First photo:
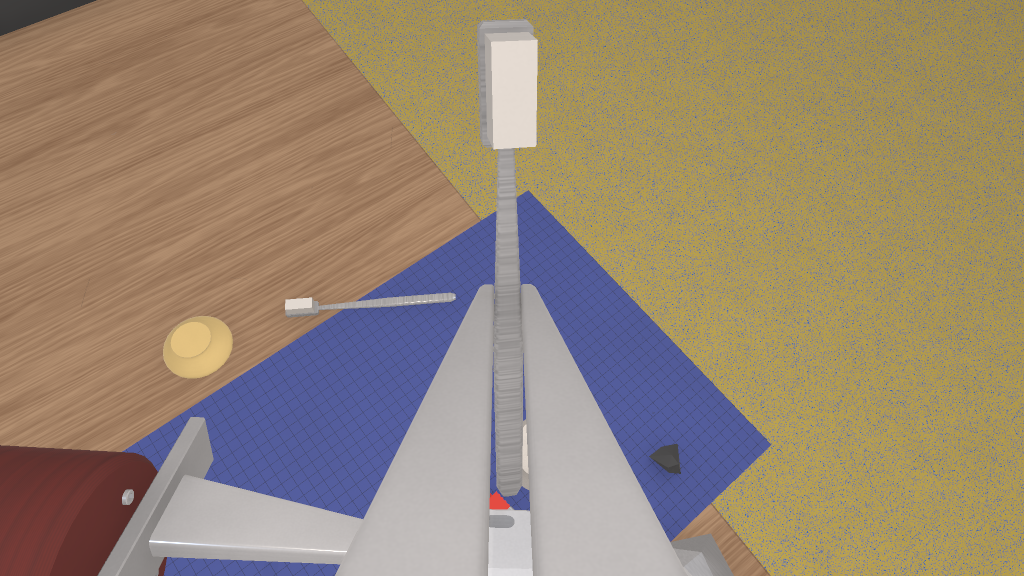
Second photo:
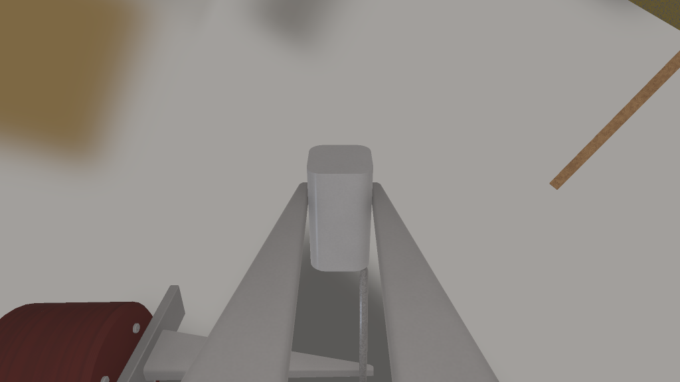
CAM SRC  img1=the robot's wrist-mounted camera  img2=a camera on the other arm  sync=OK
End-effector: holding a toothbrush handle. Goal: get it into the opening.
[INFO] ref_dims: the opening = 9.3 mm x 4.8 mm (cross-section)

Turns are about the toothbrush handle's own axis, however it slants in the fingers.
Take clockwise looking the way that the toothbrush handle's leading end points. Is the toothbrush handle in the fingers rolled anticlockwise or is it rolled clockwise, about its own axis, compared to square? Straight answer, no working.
Anticlockwise
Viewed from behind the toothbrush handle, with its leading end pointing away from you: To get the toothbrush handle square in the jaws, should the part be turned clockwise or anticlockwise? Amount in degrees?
9 deg clockwise
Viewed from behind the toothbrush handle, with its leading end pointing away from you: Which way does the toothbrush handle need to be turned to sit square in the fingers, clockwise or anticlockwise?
Clockwise
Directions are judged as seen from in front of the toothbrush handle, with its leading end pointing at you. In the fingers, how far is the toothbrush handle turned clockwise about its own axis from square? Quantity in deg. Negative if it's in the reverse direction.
9
